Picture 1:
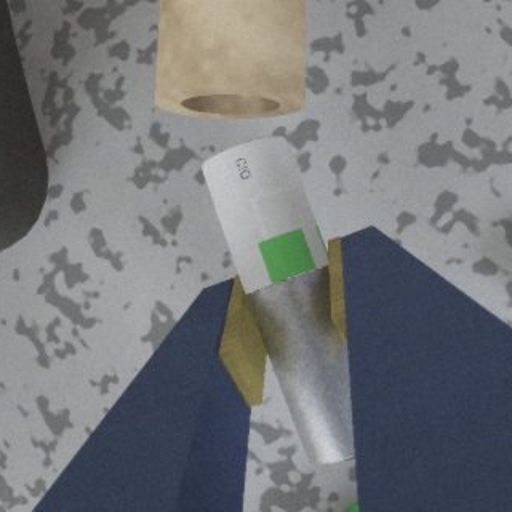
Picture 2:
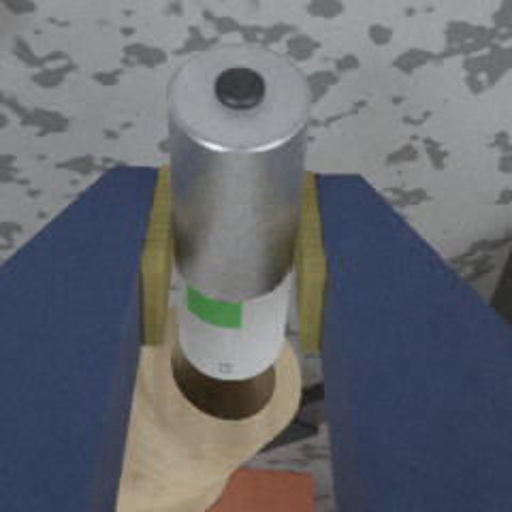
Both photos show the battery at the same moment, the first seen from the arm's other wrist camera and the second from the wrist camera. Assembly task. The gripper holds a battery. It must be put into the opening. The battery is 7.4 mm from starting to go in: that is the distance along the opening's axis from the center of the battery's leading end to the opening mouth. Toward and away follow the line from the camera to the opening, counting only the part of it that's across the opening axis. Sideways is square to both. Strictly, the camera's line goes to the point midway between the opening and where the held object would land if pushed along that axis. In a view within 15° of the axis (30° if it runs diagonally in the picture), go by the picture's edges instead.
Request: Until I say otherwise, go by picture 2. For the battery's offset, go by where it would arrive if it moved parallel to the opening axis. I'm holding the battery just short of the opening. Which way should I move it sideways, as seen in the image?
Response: Right.
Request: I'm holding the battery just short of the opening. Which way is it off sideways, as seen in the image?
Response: Left.
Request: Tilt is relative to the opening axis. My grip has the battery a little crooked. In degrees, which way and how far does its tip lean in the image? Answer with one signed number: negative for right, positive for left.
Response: -17°
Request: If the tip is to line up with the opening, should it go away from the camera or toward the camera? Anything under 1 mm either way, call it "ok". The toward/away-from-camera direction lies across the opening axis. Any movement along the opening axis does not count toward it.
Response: ok
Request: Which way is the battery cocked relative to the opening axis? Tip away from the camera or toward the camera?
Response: away
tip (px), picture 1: (243, 152)
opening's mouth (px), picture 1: (230, 105)
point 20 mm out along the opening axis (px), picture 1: (229, 230)
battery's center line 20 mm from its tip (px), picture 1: (285, 270)
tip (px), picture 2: (231, 335)
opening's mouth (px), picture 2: (224, 369)
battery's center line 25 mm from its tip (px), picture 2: (234, 235)
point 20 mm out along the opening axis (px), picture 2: (279, 307)
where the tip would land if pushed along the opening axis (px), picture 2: (212, 356)
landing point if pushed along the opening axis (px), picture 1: (243, 106)
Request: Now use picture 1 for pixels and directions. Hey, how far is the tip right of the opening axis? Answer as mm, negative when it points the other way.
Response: +2.2
